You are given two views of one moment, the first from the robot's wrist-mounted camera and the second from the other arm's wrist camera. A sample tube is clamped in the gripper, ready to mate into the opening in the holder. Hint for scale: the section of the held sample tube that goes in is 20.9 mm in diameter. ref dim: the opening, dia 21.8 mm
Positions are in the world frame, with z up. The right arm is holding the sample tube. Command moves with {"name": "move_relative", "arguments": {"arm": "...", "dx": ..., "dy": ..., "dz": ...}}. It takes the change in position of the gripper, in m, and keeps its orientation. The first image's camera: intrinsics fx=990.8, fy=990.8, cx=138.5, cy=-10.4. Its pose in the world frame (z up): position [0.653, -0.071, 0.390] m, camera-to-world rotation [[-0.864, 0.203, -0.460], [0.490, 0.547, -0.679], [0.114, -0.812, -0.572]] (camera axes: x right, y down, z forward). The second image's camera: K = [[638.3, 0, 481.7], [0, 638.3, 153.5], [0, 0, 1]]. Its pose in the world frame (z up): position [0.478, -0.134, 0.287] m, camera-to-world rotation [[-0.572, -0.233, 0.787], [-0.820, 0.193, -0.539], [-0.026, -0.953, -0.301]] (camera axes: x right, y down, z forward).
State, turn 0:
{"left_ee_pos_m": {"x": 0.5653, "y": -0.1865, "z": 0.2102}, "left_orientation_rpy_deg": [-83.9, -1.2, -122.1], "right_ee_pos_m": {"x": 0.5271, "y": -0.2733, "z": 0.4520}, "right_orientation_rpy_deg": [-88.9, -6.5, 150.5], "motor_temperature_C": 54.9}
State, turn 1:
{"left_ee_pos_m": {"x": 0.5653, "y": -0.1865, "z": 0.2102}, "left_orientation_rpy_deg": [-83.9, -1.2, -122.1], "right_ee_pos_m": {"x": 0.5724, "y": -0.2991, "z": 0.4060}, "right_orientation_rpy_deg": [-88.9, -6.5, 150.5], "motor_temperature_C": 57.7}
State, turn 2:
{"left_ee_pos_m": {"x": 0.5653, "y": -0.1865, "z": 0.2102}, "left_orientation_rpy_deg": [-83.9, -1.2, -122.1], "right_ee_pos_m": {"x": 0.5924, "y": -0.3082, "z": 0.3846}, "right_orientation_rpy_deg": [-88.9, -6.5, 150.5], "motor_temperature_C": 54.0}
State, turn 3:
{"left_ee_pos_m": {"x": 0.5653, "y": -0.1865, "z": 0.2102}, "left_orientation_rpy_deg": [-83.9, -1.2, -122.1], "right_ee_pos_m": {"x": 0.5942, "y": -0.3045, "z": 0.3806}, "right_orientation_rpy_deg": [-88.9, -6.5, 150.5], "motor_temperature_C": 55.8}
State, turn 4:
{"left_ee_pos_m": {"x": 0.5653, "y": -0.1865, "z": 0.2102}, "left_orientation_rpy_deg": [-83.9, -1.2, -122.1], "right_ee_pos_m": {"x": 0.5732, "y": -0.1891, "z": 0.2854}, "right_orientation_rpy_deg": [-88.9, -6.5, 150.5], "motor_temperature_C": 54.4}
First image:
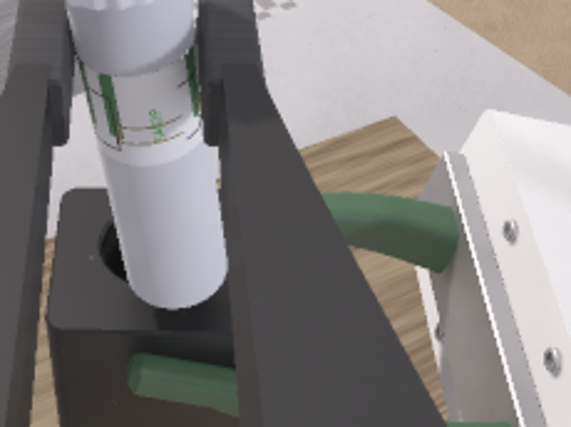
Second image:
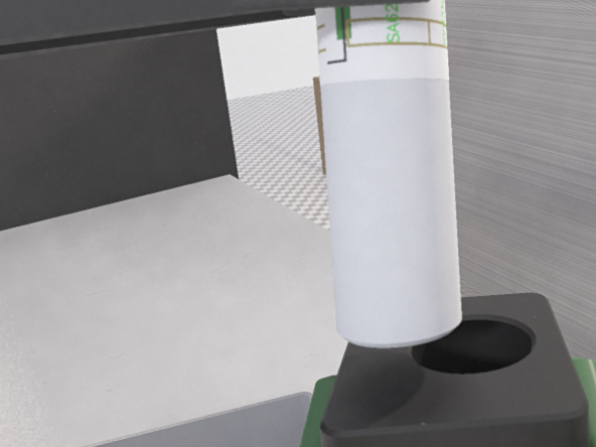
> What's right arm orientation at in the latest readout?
[-88.9, -6.5, 150.5]
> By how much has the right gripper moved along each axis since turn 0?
{"x": 0.0461, "y": 0.0842, "z": -0.1666}
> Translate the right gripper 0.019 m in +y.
{"name": "move_relative", "arguments": {"arm": "right", "dx": 0.0000, "dy": 0.0190, "dz": 0.0000}}
